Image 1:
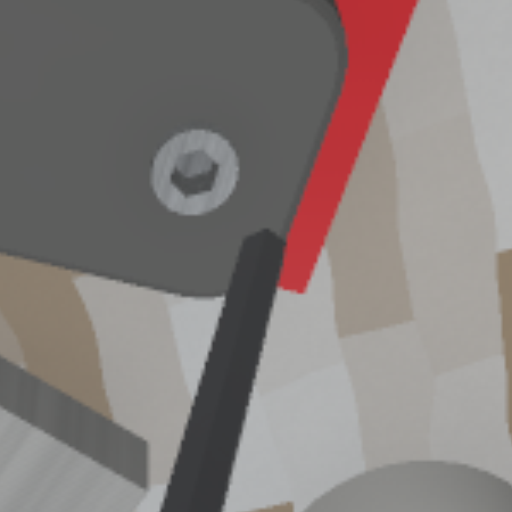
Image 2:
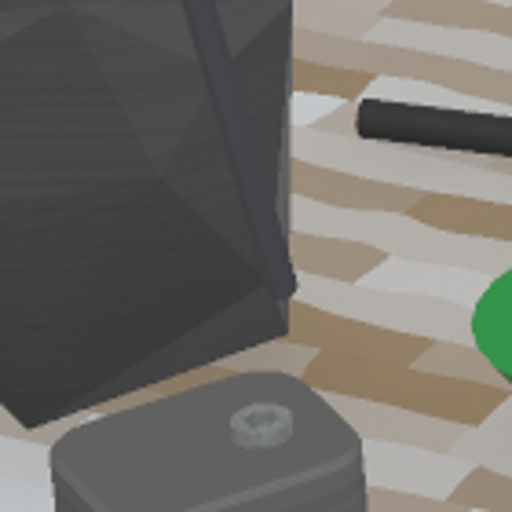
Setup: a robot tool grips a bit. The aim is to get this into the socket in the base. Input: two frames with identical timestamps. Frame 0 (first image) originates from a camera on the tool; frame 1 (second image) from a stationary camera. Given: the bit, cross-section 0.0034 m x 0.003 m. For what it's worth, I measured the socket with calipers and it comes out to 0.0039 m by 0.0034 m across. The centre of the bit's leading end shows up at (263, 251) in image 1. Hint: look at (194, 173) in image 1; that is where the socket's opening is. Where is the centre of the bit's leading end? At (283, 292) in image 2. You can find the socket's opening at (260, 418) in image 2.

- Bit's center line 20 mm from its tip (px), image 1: (232, 362)
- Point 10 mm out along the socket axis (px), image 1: (198, 223)
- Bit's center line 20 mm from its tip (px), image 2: (238, 140)
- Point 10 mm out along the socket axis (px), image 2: (252, 339)
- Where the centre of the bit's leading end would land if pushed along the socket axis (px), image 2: (295, 404)
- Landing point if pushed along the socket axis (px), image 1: (253, 177)

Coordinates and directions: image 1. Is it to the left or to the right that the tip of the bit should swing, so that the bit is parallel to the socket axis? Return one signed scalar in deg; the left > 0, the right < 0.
+8

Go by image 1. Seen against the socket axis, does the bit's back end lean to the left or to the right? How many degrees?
8° left

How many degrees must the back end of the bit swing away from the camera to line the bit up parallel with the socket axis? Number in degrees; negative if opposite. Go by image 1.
+5

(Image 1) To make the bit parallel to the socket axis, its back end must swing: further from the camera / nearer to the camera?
Further

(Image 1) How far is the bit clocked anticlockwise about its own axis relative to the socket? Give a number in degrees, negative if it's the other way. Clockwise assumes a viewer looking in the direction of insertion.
+11

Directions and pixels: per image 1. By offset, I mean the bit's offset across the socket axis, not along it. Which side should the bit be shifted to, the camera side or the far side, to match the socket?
The camera side, 1 mm.

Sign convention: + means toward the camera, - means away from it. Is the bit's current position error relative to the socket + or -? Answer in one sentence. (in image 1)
The error is -.

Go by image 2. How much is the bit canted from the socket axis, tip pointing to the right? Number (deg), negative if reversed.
+9

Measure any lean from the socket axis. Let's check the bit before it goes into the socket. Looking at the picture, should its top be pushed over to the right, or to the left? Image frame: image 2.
Right
